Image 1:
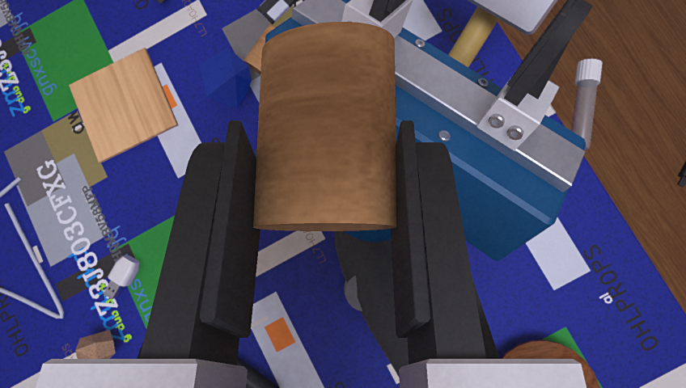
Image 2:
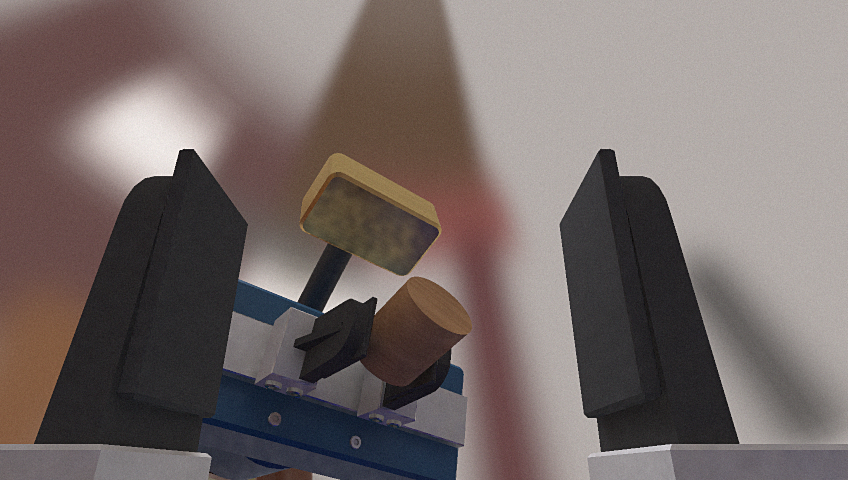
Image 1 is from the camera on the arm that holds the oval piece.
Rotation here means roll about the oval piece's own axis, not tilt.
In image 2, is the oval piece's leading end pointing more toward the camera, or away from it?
toward
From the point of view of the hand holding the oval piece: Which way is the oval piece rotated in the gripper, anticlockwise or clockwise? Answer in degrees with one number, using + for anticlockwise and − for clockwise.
19
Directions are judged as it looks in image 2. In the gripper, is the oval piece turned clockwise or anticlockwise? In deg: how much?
clockwise, 19°
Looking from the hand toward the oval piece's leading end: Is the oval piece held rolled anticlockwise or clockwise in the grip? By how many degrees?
anticlockwise, 19°
